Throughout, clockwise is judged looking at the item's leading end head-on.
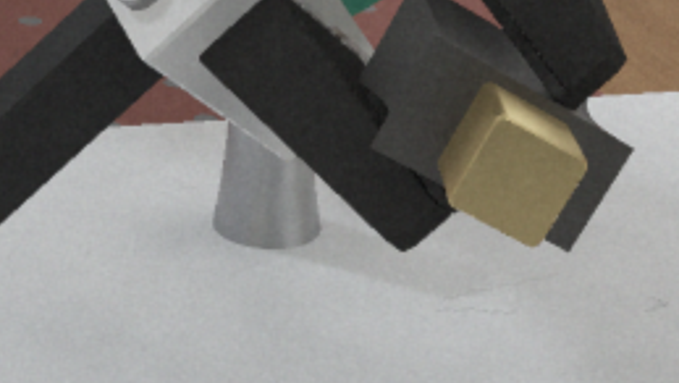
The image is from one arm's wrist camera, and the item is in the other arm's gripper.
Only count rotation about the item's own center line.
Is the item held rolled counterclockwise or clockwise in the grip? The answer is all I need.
counterclockwise
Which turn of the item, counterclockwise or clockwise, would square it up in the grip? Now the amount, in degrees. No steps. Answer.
clockwise, 19°
